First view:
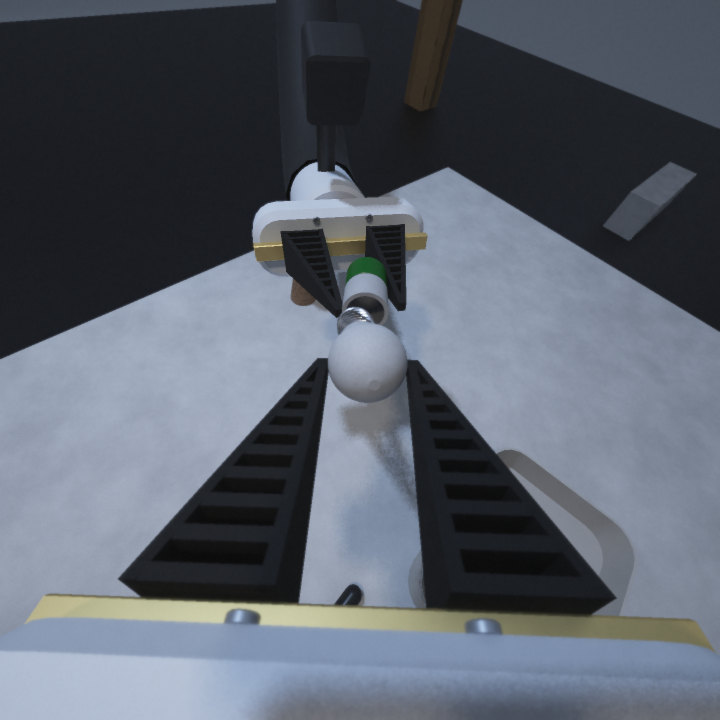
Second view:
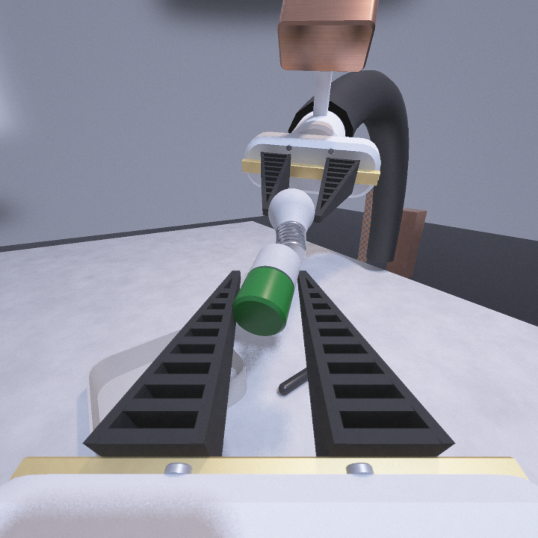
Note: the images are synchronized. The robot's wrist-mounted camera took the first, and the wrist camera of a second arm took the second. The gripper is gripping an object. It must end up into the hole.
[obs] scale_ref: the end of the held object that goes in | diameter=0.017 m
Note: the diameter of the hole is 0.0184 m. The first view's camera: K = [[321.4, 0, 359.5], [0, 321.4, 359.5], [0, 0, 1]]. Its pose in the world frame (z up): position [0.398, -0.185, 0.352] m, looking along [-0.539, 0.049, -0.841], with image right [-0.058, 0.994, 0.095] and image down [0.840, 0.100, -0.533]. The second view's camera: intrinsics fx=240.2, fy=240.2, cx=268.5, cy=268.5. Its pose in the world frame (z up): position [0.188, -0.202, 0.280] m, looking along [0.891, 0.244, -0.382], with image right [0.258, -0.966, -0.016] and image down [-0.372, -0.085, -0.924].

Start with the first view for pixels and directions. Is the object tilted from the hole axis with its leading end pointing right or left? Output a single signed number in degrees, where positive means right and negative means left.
-9

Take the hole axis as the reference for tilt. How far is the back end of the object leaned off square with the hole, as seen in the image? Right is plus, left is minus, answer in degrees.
9°

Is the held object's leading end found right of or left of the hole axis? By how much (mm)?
left, 5 mm

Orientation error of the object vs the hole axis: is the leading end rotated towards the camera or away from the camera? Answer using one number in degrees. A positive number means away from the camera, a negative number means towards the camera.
+13

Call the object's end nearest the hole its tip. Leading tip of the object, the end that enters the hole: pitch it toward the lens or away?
Toward the lens
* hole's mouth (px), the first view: (365, 312)
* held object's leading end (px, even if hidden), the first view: (354, 323)
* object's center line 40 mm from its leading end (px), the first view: (369, 369)
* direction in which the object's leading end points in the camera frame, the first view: [-0.14, -0.50, 0.85]
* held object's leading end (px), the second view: (290, 254)
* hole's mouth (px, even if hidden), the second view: (278, 262)
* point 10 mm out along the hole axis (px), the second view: (282, 251)
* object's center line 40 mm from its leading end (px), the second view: (291, 208)
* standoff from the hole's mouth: 9 mm
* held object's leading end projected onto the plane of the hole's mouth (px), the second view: (287, 264)
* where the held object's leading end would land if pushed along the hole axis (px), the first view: (355, 312)
